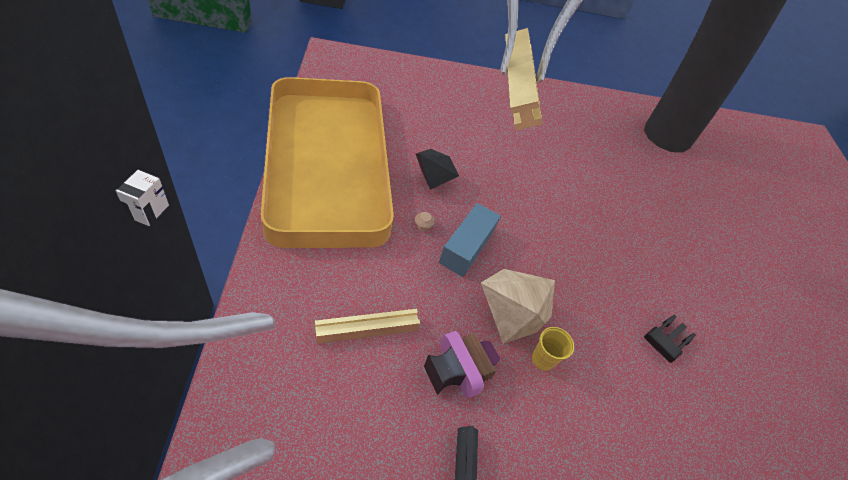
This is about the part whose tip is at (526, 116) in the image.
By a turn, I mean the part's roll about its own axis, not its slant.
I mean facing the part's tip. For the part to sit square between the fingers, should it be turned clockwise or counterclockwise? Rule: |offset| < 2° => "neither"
Clockwise
